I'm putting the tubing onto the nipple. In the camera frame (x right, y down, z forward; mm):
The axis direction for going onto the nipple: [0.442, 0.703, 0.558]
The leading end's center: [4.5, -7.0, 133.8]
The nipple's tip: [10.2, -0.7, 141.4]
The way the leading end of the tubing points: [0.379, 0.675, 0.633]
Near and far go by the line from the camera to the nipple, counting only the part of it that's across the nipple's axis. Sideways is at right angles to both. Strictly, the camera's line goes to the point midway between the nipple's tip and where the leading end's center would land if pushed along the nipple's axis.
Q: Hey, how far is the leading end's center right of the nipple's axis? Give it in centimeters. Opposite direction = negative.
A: -0.13

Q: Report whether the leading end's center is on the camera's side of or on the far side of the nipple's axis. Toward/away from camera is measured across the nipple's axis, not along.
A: camera's side

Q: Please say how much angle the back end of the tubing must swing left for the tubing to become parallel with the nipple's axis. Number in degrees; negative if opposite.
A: 2.6

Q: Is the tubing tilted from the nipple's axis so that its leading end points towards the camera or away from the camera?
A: away
